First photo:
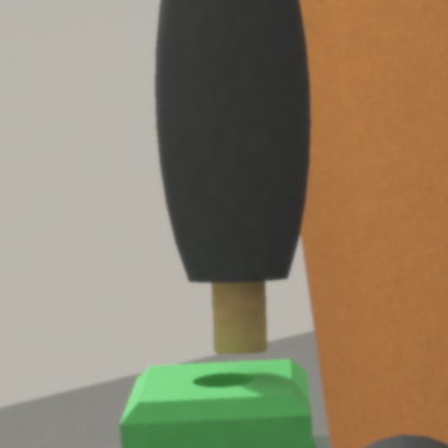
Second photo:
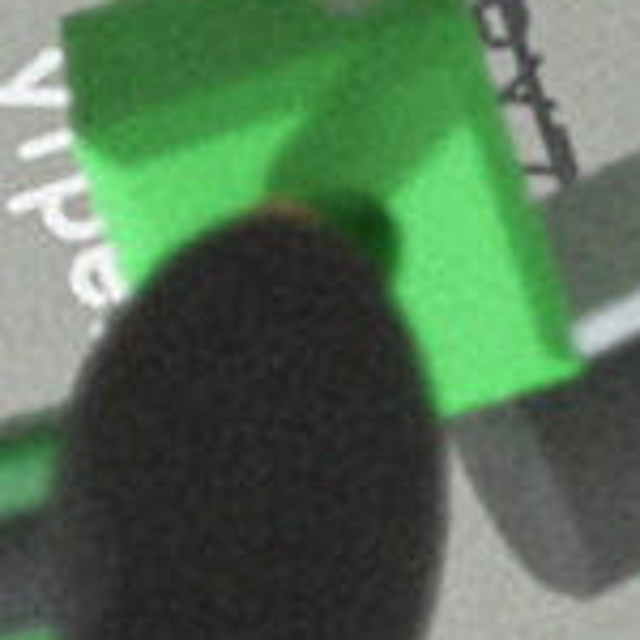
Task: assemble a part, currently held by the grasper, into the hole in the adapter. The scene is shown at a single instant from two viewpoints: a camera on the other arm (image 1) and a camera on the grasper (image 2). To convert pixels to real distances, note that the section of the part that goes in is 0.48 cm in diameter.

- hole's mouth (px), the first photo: (223, 380)
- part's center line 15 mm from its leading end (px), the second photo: (258, 418)
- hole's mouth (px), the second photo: (338, 254)
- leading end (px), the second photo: (275, 255)
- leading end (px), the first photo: (240, 351)
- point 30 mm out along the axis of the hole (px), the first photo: (203, 26)
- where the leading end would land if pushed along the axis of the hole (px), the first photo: (241, 373)
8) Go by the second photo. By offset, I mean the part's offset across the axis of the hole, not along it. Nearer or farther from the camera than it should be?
nearer
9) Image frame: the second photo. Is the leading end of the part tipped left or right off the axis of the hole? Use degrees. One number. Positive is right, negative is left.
7
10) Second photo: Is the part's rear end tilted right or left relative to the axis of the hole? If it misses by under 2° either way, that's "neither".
left
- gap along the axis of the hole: 2.0 mm
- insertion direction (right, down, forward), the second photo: [-0.09, -0.42, 0.90]
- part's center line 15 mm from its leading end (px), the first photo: (235, 180)
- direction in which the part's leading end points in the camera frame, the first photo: [0.03, 1.00, 0.10]
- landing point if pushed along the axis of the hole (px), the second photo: (271, 236)
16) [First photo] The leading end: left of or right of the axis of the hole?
right
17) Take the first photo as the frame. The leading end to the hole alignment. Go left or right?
left
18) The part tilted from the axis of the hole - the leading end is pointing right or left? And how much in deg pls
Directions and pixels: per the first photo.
1° left
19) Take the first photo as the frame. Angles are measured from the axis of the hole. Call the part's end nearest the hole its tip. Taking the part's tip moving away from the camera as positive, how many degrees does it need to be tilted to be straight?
6°
